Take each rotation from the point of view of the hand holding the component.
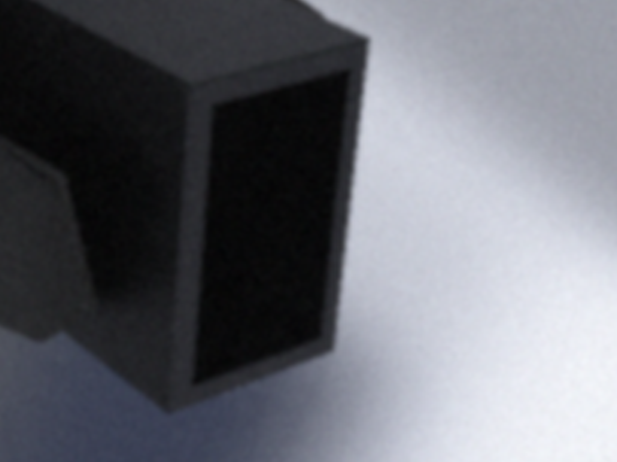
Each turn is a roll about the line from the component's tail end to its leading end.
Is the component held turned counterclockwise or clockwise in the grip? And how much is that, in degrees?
counterclockwise, 16.8°
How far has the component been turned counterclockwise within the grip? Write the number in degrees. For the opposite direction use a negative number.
16.8
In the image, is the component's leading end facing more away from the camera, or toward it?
toward
